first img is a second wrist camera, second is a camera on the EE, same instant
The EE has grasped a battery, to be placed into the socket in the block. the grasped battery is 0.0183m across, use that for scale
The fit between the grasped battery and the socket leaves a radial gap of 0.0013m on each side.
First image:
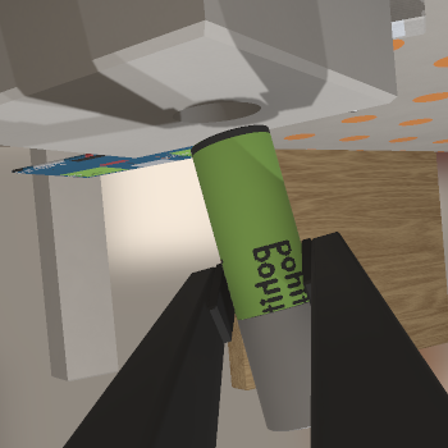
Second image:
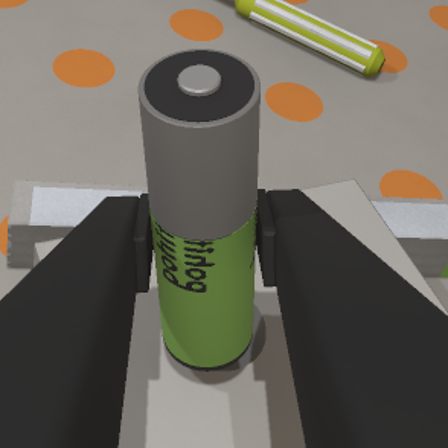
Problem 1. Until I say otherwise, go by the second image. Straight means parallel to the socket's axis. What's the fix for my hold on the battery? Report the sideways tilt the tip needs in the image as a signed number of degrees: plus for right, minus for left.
-10°

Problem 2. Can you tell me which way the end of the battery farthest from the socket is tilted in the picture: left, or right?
Left

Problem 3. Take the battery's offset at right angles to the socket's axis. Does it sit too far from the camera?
No.

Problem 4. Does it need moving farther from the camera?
Yes.

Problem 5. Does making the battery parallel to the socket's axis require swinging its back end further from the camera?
Yes

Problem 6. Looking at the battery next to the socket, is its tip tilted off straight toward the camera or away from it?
Its tip is tilted off away from the camera.
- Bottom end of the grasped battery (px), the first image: (229, 138)
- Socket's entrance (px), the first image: (216, 113)
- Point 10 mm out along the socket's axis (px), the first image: (220, 155)
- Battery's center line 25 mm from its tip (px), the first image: (258, 245)
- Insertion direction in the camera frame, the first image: [-0.09, -1.00, -0.02]
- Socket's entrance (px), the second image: (218, 326)
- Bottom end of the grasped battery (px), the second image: (207, 330)
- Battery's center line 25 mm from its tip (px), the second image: (205, 252)
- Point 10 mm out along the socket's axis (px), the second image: (227, 298)
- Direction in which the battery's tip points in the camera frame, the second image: [0.00, 0.77, 0.64]
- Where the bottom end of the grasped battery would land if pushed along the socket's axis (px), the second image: (201, 351)
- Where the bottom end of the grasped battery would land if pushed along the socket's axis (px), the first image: (226, 105)

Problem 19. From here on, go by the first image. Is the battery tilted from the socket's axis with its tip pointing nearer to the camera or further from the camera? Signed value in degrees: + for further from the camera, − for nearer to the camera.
3

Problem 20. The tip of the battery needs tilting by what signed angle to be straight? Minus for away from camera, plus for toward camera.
+3°
